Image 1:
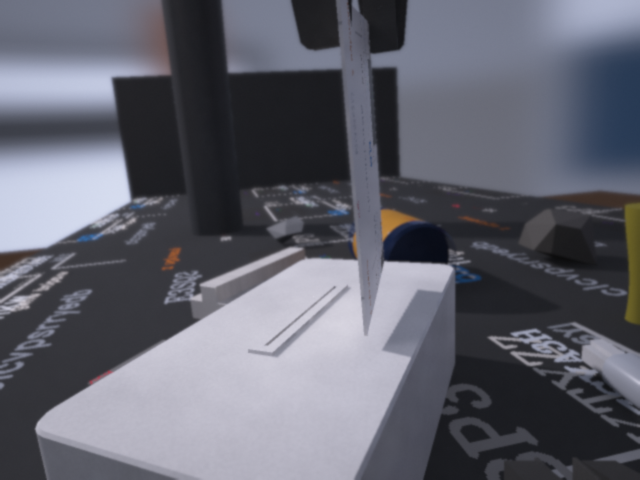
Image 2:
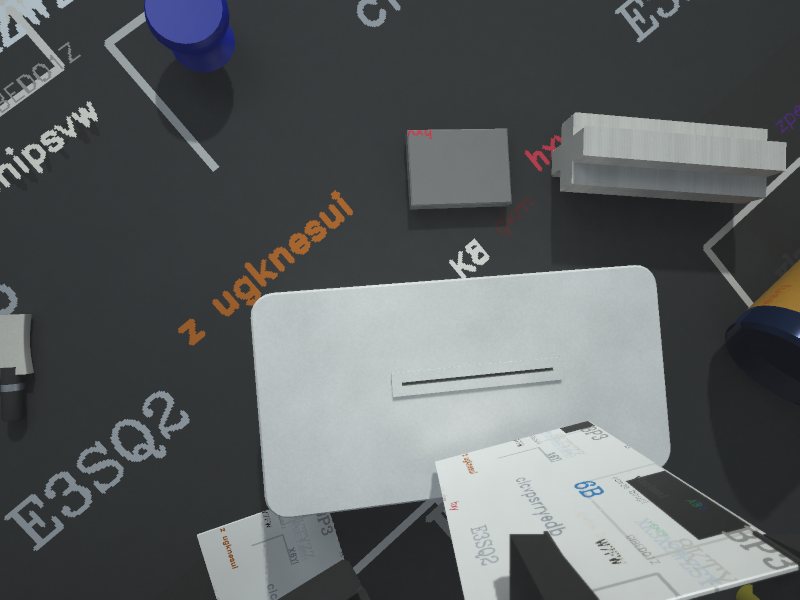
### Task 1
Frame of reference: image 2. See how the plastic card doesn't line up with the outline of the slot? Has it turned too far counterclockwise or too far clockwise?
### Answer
counterclockwise
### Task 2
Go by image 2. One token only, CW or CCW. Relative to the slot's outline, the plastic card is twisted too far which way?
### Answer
CCW
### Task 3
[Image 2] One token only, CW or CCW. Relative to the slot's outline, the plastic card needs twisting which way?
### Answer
CW
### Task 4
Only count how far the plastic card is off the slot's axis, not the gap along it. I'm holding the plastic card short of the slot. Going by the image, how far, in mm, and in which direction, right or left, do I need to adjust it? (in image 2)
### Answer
10 mm, left
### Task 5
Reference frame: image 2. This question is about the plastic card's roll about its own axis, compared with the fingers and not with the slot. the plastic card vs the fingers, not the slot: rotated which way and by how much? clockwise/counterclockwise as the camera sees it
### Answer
counterclockwise, 15°
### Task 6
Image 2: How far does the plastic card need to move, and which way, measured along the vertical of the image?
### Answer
22 mm toward the top
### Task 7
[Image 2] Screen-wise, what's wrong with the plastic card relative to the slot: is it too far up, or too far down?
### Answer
It's too far down on the screen.
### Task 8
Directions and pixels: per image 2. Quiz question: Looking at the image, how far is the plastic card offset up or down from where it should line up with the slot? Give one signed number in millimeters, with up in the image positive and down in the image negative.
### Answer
-22 mm
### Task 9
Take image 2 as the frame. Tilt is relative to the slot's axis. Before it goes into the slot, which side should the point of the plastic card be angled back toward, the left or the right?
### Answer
It should be angled back toward the left.
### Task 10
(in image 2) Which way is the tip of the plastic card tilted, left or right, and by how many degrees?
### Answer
Right, 6 degrees
